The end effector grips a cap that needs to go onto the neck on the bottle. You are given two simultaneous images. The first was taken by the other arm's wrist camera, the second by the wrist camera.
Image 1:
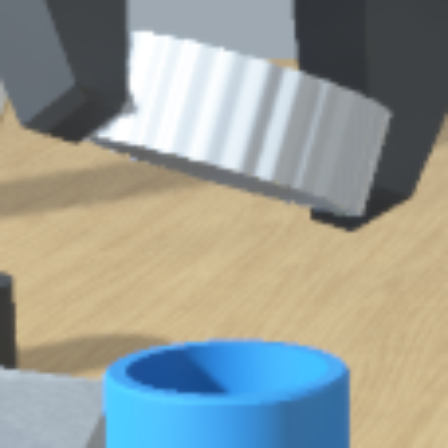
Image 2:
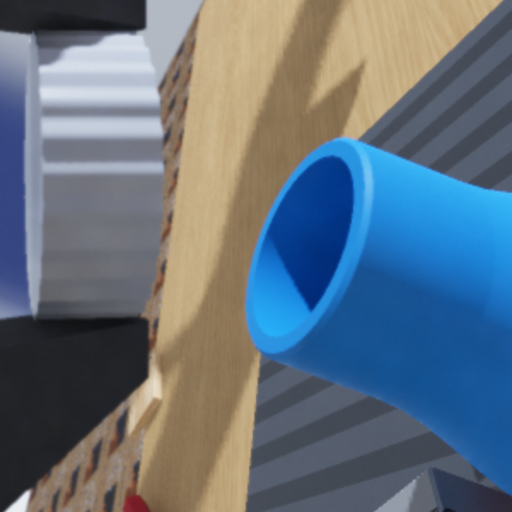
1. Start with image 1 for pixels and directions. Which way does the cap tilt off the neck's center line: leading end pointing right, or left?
left
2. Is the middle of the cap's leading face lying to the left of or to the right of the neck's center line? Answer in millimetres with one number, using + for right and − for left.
-0.6
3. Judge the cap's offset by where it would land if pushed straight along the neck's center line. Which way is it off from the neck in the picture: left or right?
Left
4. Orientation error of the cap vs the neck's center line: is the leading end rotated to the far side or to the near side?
near side
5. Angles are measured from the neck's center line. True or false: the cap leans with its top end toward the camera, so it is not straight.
False
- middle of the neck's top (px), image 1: (226, 368)
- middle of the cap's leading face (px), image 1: (217, 175)
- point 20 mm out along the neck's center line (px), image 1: (223, 228)
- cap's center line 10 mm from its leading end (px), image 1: (237, 105)
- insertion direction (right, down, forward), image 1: [0.02, 0.97, 0.26]
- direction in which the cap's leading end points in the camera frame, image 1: [-0.27, 0.96, 0.04]
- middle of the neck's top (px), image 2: (298, 244)
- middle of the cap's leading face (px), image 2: (130, 173)
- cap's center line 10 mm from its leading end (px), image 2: (62, 174)
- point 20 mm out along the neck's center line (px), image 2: (175, 197)
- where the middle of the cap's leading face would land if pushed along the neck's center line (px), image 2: (300, 238)
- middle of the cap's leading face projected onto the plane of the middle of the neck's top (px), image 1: (221, 369)
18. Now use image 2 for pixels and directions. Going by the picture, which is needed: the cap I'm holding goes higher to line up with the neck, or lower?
lower
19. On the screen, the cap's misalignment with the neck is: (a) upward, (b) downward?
(a) upward
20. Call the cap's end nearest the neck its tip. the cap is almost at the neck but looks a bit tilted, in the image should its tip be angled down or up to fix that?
its tip should be angled down.
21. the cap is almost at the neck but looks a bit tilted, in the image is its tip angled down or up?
its tip is angled up.
